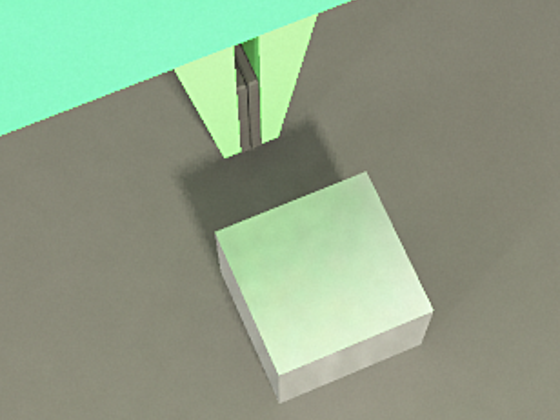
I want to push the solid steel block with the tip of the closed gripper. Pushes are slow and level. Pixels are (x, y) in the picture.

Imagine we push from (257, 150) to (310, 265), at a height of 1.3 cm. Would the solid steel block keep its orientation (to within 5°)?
Yes.
